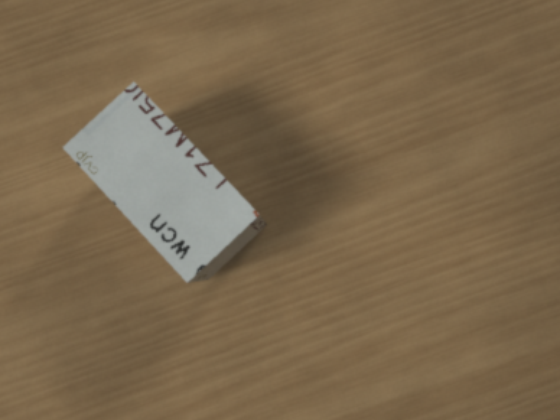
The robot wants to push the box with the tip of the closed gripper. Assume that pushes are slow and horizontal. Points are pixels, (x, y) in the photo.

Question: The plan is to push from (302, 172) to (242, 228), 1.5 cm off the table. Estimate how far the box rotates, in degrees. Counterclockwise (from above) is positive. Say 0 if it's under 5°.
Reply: -32
